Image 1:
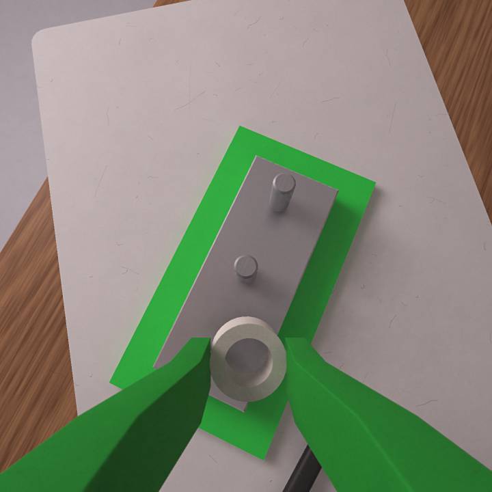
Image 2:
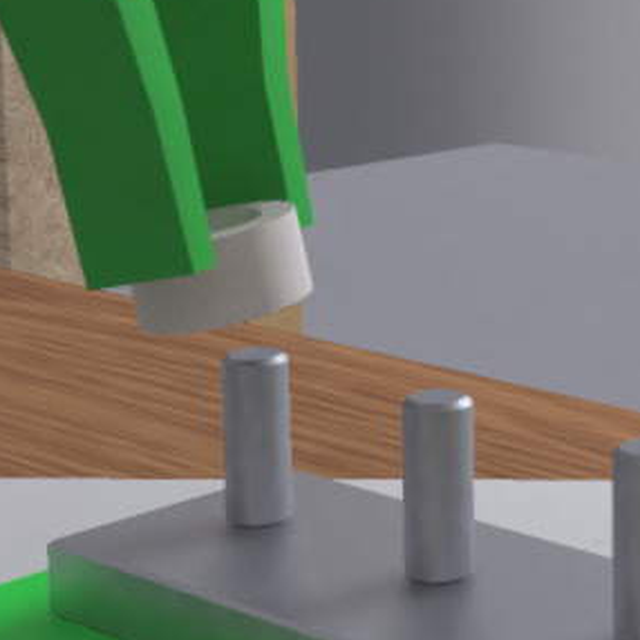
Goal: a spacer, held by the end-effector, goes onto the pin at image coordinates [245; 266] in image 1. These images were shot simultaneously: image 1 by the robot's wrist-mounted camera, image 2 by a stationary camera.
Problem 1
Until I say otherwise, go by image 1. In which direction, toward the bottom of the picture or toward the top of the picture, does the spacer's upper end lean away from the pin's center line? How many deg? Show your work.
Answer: Lower end at (245, 351)
10 mm back along its center line: (247, 358)
If it were straight, that would be at (245, 353)
The difference has a component of 4.2 px toward the bottom of the picture
At about 2.51 px/mm, that's 4.2 / 2.51 = 1.7 mm
Its upper end leans asin(1.7 / 10) = 10° that way, so its lower end points toward the top of the picture
Answer: 10° down
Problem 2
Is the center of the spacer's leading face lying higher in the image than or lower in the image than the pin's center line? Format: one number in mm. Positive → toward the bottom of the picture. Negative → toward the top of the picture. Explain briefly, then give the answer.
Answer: Lower end at (245, 351), pin at (245, 266)
Gap along the axis ≈ 13.8 mm
Pushed straight on, it lands at (246, 347)
Its miss has a component of 81.5 px toward the bottom of the picture
Scale that way ≈ 2.04 px/mm
Offset = 81.5 / 2.04 = 40.0 mm
Answer: 40.0
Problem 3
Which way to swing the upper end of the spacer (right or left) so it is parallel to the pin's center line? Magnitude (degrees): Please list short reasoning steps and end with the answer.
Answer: Lower end at (245, 351)
10 mm back along its center line: (247, 358)
If it were straight, that would be at (245, 353)
The difference has a component of 1.8 px right
At about 2.4 px/mm, that's 1.8 / 2.4 = 0.8 mm
Its upper end leans asin(0.8 / 10) = 5° that way, so its lower end points left
Answer: 5° left
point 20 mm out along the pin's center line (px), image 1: (245, 260)
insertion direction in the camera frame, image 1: [0.00, 0.19, 0.98]
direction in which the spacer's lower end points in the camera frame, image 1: [-0.08, 0.03, 1.00]
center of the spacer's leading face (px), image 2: (227, 308)
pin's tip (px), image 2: (437, 396)
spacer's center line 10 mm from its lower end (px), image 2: (215, 255)
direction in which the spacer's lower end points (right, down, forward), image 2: [0.17, 0.97, 0.16]
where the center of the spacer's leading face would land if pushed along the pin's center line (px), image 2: (229, 382)
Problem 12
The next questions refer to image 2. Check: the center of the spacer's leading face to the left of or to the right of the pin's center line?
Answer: left
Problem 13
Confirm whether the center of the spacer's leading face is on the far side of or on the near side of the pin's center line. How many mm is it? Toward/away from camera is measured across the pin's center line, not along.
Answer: 16.6 mm to the far side
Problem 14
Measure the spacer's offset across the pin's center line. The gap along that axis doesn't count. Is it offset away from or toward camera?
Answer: Away
